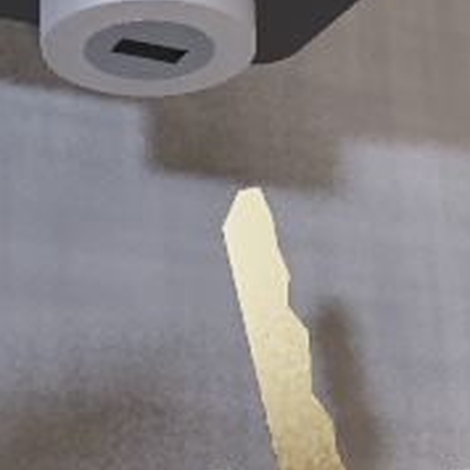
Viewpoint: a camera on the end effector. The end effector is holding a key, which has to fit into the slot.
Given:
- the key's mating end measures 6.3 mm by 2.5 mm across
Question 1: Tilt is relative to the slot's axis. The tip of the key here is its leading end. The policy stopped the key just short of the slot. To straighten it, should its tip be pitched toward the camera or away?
Its tip should be pitched away from the camera.

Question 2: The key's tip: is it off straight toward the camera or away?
Toward, by 10°.

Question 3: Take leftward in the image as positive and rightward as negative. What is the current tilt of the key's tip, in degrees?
11°

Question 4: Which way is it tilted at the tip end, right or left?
left

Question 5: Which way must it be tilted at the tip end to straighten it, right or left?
right

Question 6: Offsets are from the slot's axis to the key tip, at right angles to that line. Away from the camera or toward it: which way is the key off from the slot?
away

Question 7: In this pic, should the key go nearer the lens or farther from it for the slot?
Nearer

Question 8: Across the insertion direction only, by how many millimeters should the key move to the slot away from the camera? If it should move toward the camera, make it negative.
-2 mm

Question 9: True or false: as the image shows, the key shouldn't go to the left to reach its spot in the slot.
False

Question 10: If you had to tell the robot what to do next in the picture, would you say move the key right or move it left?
I'd say move it left.
